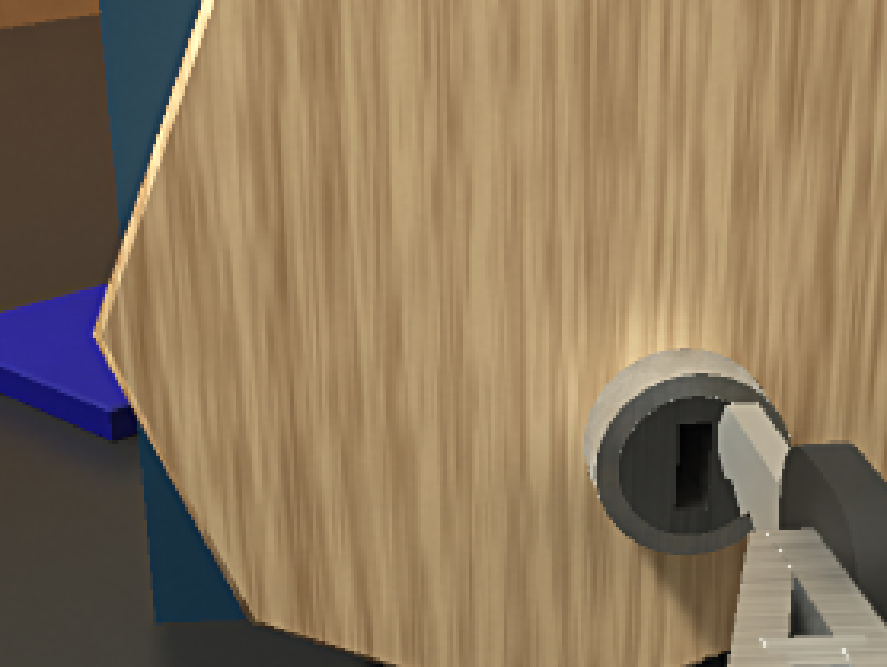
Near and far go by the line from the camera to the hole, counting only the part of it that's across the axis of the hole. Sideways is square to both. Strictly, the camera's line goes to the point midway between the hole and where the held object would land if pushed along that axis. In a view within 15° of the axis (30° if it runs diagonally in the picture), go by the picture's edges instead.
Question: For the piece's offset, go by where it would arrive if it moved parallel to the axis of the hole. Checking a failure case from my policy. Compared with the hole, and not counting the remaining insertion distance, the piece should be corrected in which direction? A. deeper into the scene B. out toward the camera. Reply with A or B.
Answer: A
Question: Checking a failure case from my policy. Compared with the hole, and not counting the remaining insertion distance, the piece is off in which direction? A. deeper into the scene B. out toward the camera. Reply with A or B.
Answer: B
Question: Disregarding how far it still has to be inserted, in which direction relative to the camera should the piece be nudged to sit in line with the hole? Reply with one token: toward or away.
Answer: away
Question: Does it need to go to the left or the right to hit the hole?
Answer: left
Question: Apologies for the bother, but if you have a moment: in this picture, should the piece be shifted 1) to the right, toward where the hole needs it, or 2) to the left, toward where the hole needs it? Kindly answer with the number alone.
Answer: 2
